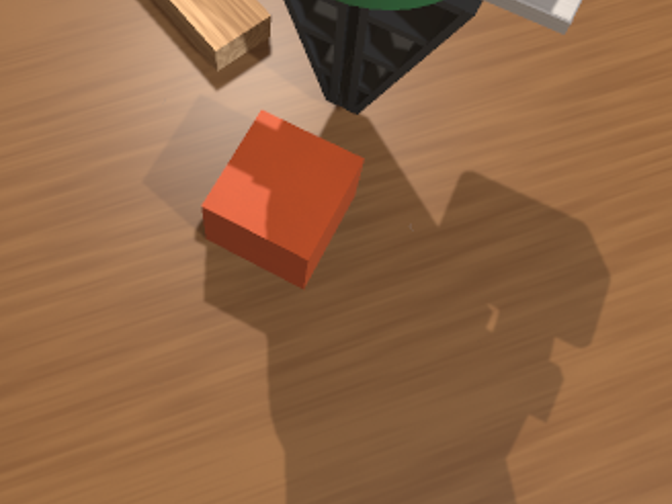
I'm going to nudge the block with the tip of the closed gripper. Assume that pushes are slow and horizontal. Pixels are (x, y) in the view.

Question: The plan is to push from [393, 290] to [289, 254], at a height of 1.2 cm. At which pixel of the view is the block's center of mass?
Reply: [282, 200]

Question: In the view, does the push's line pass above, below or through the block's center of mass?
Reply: Below it

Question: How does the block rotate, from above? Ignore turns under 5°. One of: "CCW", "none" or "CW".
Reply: CW
